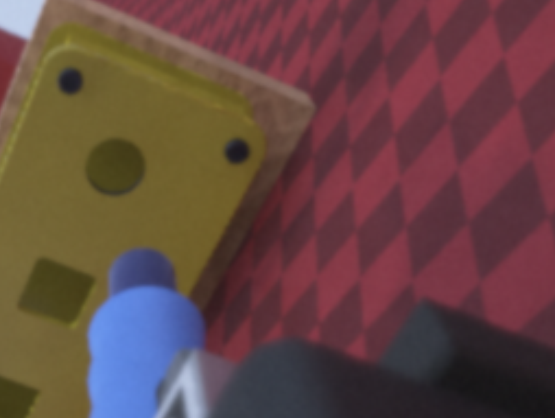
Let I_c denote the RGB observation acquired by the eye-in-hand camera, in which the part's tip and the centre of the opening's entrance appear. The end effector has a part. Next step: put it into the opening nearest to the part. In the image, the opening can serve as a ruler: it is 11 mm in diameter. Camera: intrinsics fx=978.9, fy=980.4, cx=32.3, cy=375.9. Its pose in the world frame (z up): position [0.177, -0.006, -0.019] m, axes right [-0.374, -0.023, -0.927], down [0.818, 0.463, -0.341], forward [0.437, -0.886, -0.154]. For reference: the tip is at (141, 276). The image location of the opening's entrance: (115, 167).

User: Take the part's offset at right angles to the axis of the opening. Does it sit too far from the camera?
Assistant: Yes.

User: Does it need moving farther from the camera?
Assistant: No.

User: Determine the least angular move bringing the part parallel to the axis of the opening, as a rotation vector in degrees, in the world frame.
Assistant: [1, 0, 3]

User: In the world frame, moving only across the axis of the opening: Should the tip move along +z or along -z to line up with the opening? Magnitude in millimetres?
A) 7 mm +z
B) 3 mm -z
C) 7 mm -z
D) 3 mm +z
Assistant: A

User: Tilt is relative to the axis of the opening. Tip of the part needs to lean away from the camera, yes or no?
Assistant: Yes

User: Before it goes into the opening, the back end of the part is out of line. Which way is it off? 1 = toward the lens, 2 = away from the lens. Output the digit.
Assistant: 2

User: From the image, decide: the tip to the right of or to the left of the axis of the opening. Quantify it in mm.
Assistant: 3 mm right

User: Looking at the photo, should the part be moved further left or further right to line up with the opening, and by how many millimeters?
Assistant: Further left, 3 mm

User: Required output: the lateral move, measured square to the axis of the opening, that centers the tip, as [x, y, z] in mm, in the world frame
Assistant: [-6.0, 0.5, 6.8]

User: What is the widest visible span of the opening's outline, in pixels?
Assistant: 60

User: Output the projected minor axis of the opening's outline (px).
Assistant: 57

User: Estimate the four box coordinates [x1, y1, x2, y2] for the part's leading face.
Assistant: [110, 247, 173, 303]

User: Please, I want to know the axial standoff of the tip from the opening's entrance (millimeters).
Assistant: 28

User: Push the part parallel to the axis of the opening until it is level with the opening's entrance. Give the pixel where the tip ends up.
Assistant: (135, 209)

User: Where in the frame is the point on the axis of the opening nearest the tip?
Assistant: (119, 228)

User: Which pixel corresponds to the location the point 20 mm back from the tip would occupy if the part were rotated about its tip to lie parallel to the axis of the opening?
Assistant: (147, 336)

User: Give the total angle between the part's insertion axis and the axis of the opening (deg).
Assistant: 3.3
